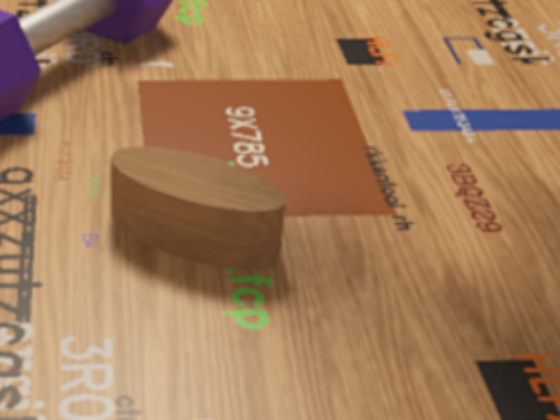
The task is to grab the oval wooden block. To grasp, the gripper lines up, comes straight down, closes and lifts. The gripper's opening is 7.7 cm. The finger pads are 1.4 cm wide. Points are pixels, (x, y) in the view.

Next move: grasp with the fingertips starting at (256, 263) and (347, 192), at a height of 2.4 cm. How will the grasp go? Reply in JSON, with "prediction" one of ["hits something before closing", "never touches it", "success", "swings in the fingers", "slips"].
{"prediction": "never touches it"}
